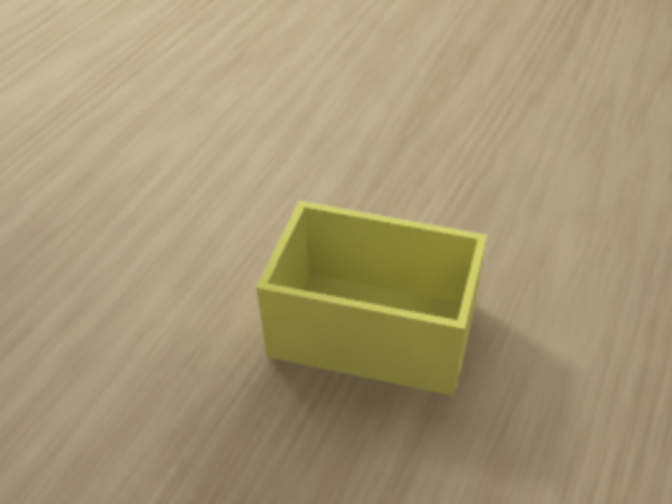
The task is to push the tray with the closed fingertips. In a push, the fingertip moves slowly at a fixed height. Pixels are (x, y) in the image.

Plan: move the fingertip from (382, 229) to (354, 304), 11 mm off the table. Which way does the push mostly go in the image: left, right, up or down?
down

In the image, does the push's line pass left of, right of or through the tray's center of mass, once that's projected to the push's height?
Left of it

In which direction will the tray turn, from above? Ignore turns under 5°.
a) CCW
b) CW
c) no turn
a
